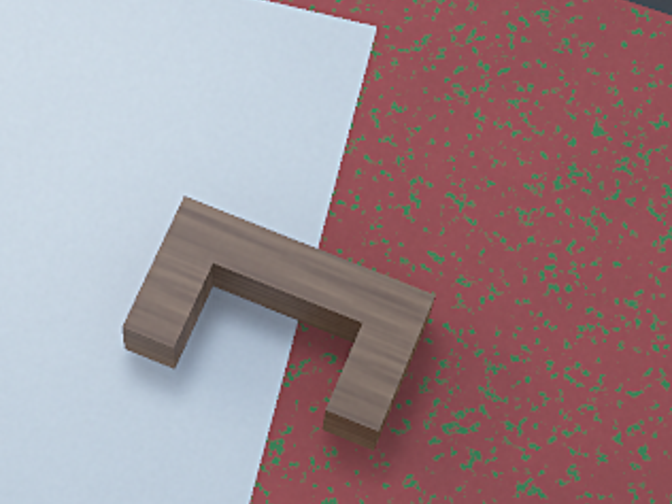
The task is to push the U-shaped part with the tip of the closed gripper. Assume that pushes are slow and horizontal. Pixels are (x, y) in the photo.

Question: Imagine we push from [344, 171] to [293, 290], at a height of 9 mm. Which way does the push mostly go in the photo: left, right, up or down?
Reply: down

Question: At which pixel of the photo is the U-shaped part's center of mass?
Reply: [284, 307]

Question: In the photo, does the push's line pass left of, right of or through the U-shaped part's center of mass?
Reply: Through it

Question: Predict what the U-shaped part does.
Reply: It slides along with almost no turn.
